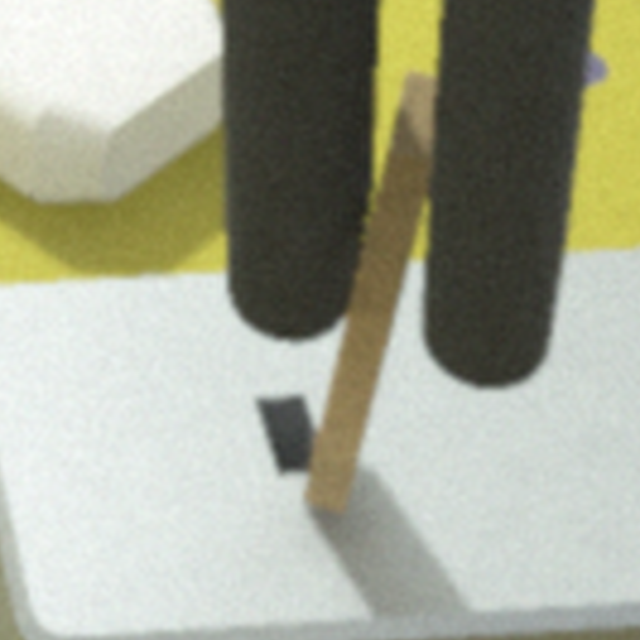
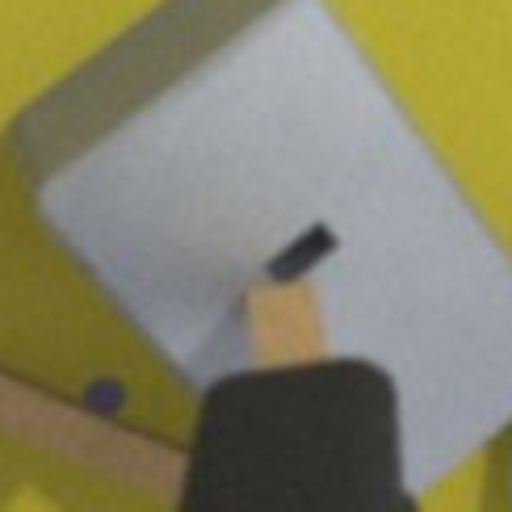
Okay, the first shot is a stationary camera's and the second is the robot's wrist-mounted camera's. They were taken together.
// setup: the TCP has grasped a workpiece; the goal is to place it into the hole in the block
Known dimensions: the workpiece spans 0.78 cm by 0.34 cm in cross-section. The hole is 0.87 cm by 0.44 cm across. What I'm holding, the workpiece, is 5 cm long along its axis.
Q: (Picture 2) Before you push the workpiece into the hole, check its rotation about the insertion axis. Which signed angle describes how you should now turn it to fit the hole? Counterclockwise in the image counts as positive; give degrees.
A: +24°
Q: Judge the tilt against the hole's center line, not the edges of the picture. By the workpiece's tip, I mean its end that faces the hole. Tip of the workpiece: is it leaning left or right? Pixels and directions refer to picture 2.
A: Right.
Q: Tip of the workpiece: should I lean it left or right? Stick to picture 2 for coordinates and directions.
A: Left.
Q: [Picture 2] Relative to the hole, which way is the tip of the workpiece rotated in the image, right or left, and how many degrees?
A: Right, 12 degrees
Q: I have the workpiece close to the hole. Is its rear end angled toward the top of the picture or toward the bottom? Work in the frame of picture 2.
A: Bottom
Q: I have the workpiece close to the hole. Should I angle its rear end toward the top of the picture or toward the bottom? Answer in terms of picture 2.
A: Top
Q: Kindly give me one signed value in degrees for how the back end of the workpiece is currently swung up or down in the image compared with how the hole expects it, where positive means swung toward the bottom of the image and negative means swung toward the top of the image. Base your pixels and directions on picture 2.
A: +8°
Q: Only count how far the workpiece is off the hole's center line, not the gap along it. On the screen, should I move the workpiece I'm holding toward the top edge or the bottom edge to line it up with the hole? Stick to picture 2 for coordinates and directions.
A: top
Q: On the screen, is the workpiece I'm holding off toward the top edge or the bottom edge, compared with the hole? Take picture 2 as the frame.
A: bottom
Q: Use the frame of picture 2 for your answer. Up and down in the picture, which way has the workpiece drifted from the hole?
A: Down
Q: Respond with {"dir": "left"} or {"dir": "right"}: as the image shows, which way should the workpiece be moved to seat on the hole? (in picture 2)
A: {"dir": "right"}
